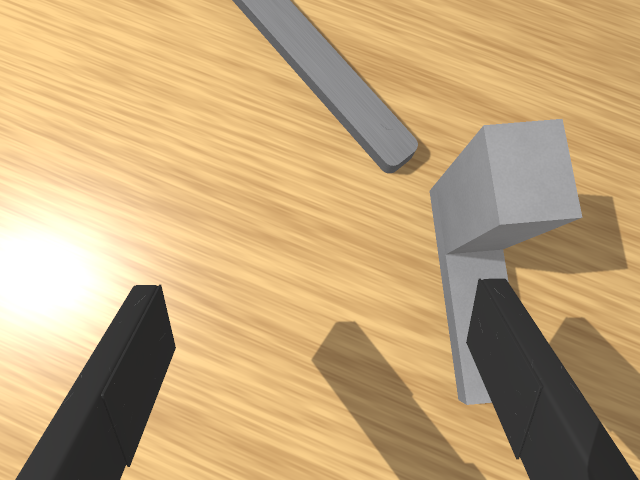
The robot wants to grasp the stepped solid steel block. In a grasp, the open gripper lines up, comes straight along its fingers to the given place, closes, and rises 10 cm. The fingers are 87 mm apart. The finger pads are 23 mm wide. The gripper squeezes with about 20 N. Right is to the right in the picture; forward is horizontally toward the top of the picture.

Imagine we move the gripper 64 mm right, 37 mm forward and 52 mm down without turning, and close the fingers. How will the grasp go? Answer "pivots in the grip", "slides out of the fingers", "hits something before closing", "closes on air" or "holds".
holds

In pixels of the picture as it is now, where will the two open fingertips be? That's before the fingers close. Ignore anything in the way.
(370, 229) and (579, 225)

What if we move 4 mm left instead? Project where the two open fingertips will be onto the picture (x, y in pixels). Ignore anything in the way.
(154, 317) and (457, 311)

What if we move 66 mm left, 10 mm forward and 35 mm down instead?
(23, 289) and (259, 285)
